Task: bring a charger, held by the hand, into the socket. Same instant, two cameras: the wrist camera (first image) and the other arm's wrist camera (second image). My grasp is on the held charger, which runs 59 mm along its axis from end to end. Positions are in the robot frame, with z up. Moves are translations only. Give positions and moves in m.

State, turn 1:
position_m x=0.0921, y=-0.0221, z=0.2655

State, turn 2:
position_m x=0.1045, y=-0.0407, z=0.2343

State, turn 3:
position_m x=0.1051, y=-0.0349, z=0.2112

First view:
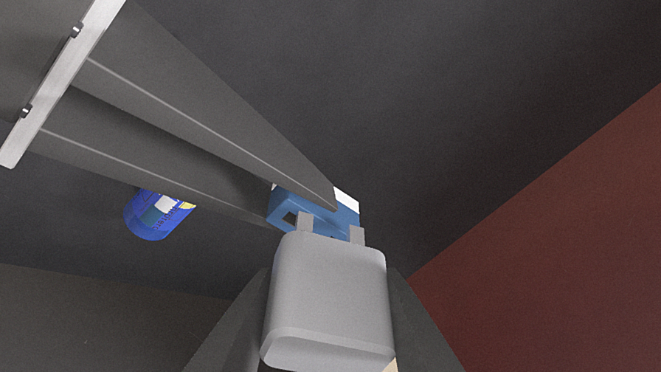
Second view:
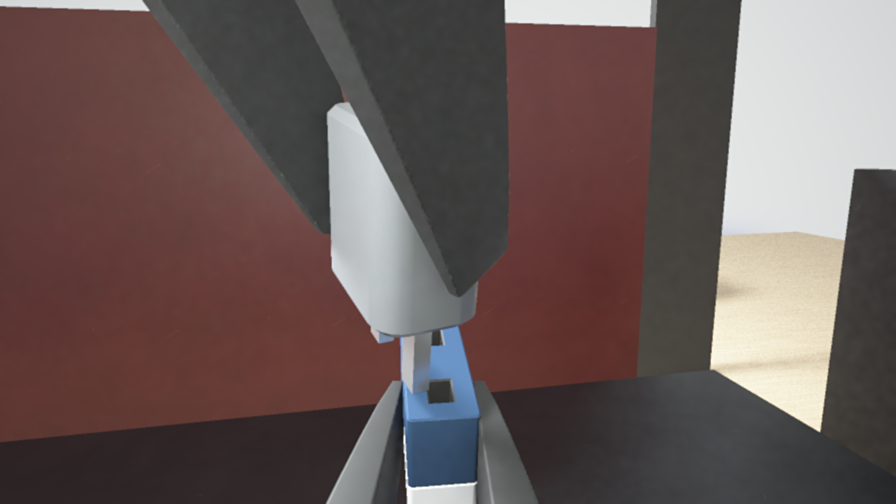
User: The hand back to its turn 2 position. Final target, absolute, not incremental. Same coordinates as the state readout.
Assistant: x=0.1045, y=-0.0407, z=0.2343
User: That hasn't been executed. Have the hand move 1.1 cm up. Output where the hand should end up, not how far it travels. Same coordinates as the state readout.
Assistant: x=0.1051, y=-0.0349, z=0.2222
